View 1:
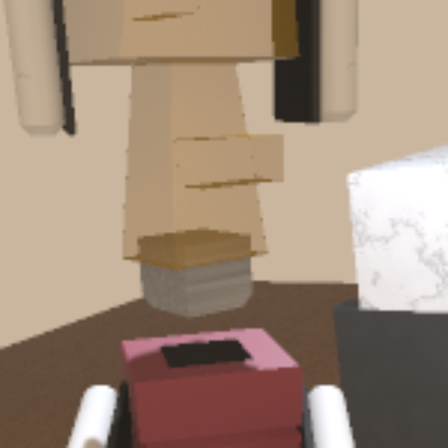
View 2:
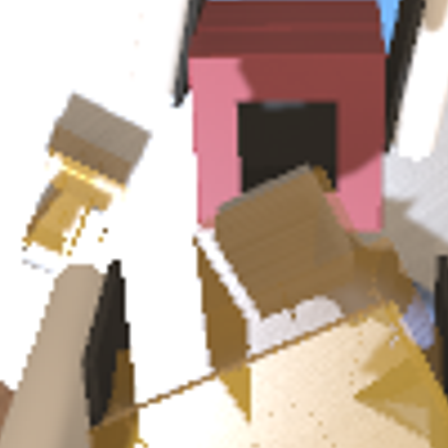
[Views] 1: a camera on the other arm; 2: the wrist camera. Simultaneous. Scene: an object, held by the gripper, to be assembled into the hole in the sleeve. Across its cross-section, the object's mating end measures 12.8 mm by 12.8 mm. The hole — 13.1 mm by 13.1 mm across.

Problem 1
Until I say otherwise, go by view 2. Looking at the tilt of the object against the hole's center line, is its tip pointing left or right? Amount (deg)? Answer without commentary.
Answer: 0 deg

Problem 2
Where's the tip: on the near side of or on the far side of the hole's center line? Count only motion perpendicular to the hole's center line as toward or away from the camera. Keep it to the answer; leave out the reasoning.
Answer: Far side

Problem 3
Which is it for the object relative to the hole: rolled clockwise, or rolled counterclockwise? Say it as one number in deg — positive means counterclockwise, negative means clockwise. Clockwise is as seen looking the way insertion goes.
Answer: 26

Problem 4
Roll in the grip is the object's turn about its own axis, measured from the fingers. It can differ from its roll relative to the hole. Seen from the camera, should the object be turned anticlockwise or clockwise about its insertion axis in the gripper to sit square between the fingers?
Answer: Clockwise

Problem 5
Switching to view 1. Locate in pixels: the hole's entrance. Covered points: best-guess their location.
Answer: (204,352)

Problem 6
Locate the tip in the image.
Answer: (197,306)

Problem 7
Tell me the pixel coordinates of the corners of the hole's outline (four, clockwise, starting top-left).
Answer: (158,346), (236,338), (254,359), (169,368)

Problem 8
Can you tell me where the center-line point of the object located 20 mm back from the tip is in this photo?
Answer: (190,178)

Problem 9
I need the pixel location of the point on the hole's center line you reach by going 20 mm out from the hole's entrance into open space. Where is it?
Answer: (197,222)

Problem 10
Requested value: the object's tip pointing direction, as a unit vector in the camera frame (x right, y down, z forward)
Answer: [0.04, 0.92, 0.38]

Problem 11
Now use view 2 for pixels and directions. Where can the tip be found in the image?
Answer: (286,217)

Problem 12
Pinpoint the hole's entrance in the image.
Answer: (288,147)

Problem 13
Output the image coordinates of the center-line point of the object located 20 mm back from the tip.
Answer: (282,297)

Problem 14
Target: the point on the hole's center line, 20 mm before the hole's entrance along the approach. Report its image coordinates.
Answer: (286,219)

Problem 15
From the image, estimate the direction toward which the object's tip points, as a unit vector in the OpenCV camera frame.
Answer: [0.00, -0.55, 0.83]

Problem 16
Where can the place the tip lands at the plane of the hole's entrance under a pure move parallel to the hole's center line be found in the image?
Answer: (286,197)

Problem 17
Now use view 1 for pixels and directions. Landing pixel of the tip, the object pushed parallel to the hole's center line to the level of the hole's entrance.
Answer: (199,341)
